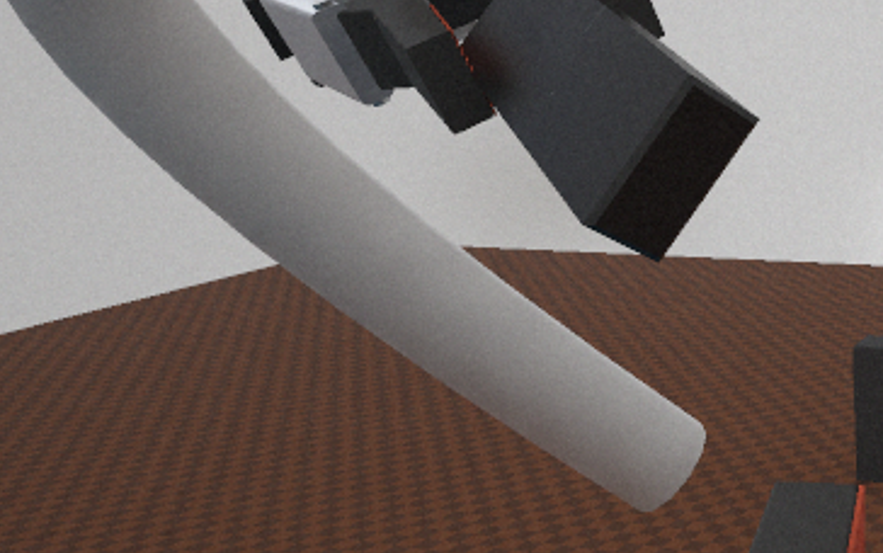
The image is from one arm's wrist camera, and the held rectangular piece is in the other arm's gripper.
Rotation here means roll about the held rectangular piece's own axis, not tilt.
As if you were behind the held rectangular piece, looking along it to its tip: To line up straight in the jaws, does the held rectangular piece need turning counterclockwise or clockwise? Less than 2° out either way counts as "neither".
counterclockwise
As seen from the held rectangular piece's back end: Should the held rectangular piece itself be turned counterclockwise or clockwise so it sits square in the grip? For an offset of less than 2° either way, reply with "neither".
counterclockwise
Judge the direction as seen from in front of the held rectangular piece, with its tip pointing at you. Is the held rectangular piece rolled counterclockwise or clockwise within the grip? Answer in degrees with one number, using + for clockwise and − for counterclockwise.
-31
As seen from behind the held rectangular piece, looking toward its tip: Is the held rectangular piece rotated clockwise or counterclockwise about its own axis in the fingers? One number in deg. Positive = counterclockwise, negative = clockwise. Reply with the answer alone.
-31
